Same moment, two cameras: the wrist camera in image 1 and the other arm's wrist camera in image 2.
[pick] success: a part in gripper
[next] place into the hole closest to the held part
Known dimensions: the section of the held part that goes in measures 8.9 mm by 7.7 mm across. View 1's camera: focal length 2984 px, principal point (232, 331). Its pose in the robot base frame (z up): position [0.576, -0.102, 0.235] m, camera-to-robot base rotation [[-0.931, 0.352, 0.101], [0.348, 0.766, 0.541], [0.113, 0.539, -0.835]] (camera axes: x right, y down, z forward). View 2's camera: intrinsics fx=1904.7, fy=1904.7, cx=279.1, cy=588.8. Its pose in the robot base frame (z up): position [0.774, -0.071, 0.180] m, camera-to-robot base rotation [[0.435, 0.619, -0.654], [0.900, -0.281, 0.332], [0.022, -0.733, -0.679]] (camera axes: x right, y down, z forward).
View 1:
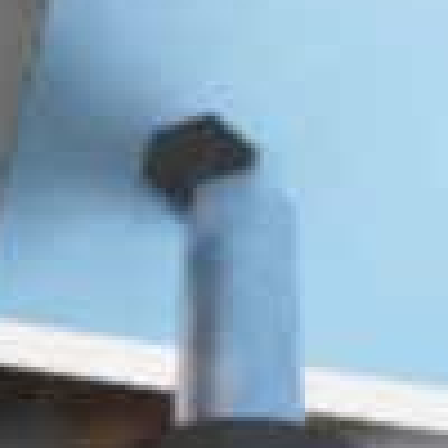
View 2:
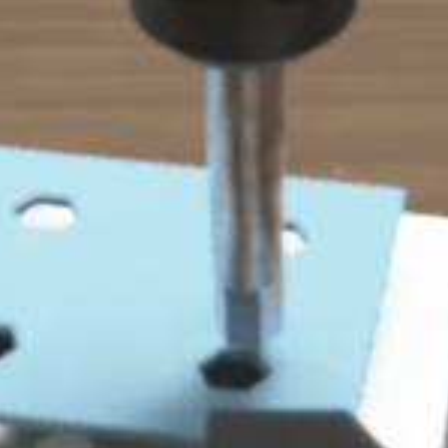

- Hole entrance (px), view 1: (197, 168)
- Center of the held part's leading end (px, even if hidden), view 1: (239, 217)
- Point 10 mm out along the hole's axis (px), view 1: (211, 235)
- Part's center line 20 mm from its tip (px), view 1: (239, 354)
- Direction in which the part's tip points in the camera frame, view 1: [0.00, -0.51, 0.86]
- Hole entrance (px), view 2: (233, 368)
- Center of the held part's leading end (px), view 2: (249, 329)
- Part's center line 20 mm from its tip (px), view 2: (246, 201)
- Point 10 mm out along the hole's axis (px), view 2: (234, 302)
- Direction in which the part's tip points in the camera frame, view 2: [0.00, 0.65, 0.76]
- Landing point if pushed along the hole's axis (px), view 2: (248, 355)
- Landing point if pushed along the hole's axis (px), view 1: (233, 190)

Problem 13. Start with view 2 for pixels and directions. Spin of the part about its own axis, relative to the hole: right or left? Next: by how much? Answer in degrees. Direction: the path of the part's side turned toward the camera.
0°

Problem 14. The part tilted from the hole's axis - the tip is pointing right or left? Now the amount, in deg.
1° right

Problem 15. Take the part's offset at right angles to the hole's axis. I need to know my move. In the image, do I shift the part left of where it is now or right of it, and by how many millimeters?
Left of it, 2 mm

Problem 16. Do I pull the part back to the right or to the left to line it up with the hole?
left

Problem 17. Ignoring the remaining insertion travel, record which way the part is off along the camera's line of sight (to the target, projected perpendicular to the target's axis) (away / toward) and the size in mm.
Away, 3 mm

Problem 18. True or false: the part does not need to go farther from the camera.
True

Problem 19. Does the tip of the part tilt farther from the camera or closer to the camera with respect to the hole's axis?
Farther

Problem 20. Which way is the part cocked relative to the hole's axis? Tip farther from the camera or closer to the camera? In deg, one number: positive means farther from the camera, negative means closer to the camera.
+7
